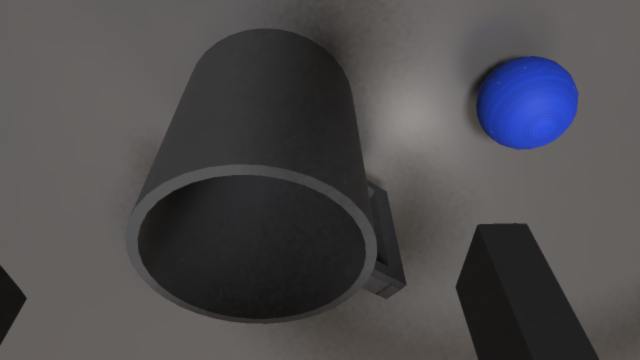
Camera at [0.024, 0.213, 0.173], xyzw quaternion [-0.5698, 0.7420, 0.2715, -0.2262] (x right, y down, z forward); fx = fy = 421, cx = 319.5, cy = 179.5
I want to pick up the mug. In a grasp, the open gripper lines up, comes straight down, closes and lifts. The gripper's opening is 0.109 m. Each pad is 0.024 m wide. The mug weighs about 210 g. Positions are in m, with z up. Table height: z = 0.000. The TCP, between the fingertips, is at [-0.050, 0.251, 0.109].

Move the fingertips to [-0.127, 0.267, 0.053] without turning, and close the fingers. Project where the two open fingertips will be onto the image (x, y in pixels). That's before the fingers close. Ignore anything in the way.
[164, 271] and [399, 265]

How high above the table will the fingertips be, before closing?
0.053 m

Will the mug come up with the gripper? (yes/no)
no
